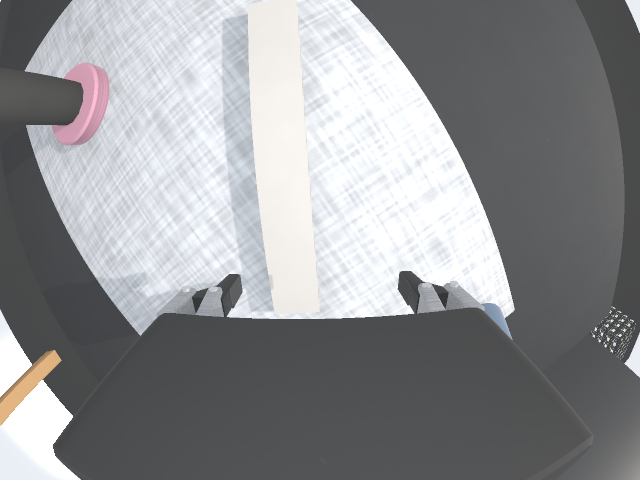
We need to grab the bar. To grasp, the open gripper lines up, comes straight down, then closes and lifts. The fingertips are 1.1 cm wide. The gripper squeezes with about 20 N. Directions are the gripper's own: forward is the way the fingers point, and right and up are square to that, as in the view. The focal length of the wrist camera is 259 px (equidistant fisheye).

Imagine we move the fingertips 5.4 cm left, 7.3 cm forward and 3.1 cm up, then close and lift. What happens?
A finger hits the bar on the way in.
